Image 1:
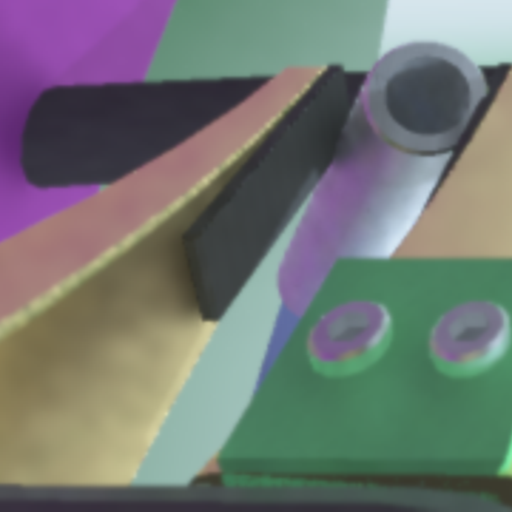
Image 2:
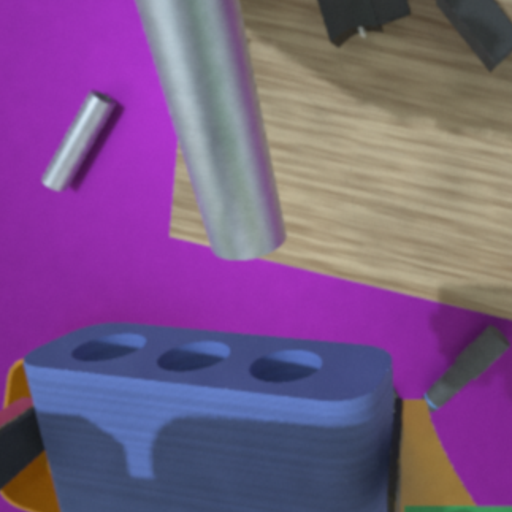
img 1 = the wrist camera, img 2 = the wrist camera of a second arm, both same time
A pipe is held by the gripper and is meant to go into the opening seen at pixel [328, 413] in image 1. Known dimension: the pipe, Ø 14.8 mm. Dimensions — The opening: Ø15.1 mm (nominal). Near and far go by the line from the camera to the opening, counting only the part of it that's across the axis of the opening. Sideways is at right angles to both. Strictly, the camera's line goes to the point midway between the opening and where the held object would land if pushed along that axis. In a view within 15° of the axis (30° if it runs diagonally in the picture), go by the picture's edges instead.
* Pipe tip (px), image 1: [326, 272]
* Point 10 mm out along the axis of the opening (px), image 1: [318, 402]
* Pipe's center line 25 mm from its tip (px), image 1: [356, 220]
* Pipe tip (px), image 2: [249, 240]
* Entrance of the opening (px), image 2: [194, 355]
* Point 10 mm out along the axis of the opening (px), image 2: [188, 313]
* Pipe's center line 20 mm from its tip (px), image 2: [225, 143]
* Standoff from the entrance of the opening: 2.7 cm
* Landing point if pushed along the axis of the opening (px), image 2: [261, 360]
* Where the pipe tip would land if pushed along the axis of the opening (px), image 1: [349, 315]
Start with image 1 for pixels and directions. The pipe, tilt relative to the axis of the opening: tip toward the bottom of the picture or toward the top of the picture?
Down
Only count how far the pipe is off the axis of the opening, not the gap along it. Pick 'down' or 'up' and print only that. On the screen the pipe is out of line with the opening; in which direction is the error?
up
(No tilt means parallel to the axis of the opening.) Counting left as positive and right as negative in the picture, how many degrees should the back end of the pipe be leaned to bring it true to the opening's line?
18°
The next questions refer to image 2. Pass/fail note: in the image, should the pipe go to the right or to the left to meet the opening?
To the left
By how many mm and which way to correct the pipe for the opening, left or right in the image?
14 mm left
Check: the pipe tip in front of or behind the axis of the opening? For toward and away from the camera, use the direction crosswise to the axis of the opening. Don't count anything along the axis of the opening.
In front
